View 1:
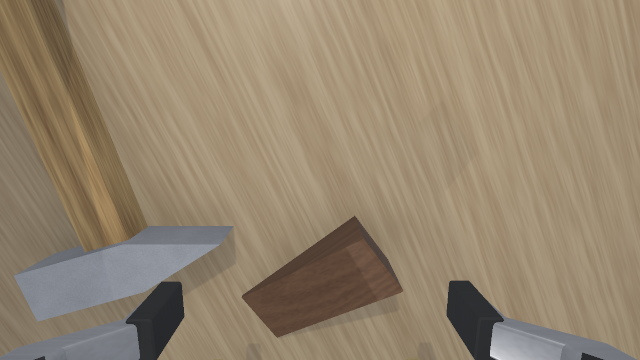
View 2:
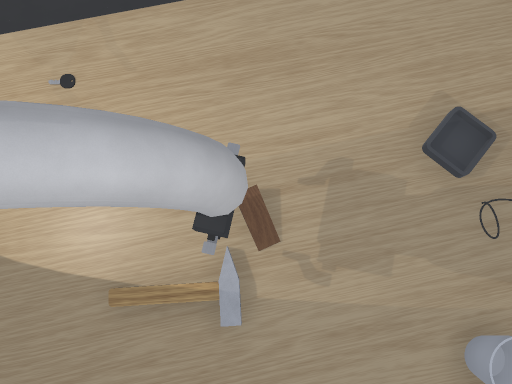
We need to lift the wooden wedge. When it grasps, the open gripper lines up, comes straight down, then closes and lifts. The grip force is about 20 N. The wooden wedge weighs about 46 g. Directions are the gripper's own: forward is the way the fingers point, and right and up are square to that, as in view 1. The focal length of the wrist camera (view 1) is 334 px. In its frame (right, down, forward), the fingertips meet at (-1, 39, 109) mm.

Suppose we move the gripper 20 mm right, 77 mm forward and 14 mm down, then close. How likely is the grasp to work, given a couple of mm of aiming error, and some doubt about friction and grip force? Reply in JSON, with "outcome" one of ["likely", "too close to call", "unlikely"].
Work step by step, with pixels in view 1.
Open fingertips: (274, 245) and (427, 245)
Their height above the table: 29 mm
Way in: clear.
The fingers overlap it by 10 mm from their tips.
They meet a corner or a slope.
That's too steep for friction to hold.
Answer: {"outcome": "unlikely"}

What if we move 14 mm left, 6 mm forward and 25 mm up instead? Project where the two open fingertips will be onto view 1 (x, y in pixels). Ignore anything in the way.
(141, 218) and (403, 218)
